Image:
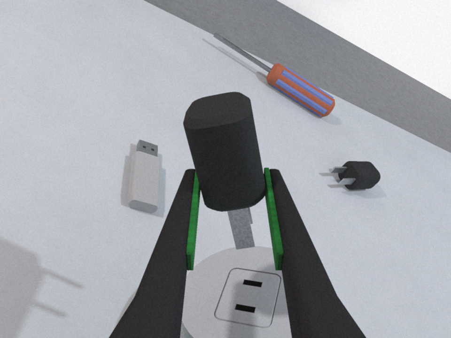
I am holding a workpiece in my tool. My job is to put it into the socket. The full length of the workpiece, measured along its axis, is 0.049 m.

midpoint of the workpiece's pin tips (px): (244, 235)
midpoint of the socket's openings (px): (248, 295)
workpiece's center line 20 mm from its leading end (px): (234, 187)
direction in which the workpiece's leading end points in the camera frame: [0.19, 0.86, 0.47]
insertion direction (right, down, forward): [0.07, 0.86, 0.51]
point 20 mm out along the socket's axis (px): (246, 257)
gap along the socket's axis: 31 mm
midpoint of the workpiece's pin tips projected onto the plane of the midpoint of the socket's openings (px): (248, 296)

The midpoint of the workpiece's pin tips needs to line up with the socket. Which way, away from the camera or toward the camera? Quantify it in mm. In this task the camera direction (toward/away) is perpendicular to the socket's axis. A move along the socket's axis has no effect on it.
1 mm away

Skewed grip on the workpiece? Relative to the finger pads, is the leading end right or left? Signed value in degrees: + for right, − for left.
11

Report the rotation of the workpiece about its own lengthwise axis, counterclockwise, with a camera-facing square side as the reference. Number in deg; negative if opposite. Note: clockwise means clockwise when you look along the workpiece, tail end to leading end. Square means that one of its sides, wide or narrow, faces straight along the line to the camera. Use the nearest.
-6

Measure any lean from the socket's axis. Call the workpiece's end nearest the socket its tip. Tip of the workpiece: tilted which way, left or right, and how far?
7° to the right

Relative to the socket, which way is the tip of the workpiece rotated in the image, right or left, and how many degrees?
Right, 7 degrees

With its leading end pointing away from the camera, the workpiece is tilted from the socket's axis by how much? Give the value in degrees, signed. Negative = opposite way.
-2

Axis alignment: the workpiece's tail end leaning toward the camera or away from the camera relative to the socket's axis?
away

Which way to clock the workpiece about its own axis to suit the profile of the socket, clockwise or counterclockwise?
clockwise

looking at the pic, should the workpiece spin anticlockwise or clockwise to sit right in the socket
clockwise
